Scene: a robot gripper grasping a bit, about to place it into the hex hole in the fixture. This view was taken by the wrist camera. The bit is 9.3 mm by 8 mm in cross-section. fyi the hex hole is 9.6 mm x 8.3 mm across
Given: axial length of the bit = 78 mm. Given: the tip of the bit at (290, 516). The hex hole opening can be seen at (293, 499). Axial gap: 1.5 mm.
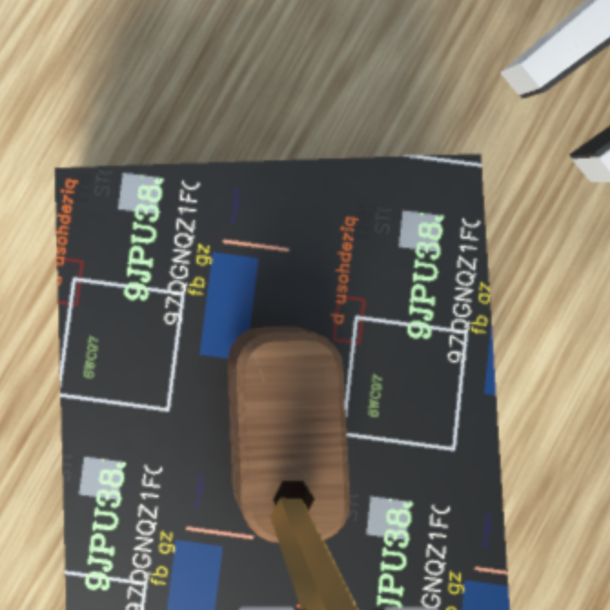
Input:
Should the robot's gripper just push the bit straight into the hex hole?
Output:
Not yet. Swing the bit's rear end 5° right, pivoting on its tip. Move the bit 0.11 cm right and 0.31 cm up in the image. Then guide it straight in.

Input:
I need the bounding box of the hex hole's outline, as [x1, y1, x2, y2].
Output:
[273, 480, 313, 518]

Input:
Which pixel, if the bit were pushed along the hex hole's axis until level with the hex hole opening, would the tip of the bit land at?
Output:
(289, 513)

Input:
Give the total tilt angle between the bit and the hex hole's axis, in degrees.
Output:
5
